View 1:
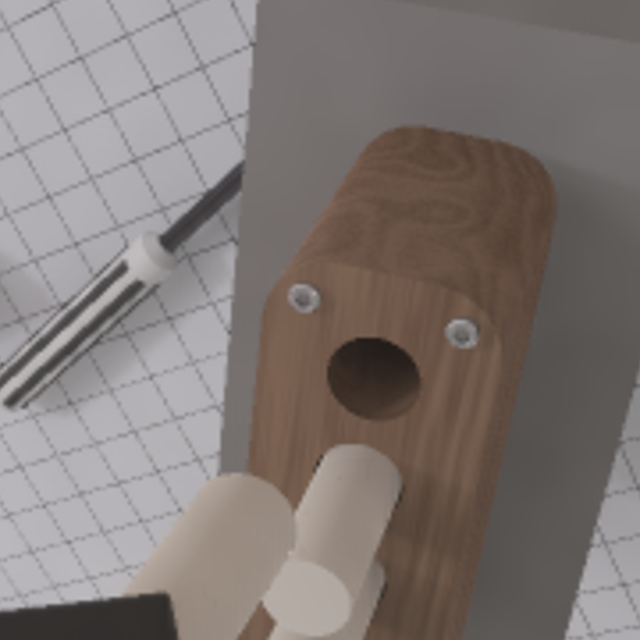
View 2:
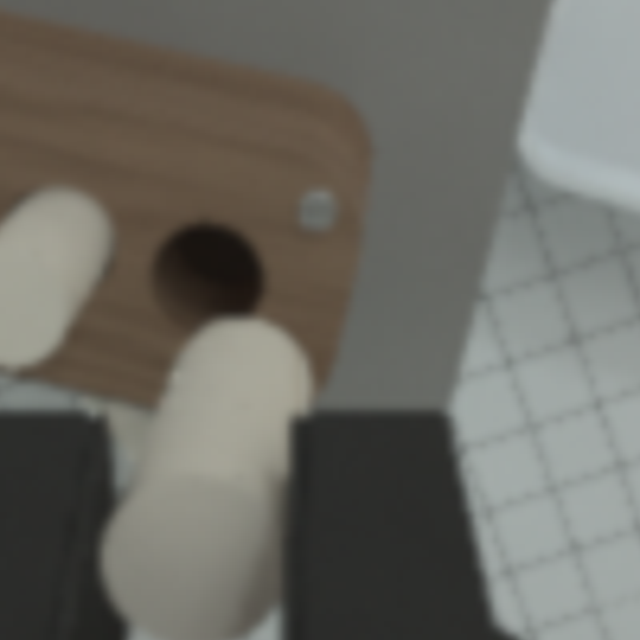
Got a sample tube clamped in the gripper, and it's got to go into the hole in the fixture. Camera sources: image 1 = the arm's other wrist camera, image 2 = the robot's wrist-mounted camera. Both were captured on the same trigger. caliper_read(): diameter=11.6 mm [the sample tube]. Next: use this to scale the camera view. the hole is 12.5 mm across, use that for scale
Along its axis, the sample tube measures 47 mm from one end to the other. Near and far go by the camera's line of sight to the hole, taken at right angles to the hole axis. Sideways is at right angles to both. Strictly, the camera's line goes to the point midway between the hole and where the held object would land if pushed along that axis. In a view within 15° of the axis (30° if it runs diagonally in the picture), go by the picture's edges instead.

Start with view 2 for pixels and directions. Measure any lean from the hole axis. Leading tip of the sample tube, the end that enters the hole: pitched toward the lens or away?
Away
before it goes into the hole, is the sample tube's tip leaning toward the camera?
no
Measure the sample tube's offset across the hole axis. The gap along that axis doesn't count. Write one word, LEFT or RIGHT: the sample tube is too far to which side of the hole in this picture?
RIGHT
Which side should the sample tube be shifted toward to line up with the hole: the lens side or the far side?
the far side
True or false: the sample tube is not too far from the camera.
True
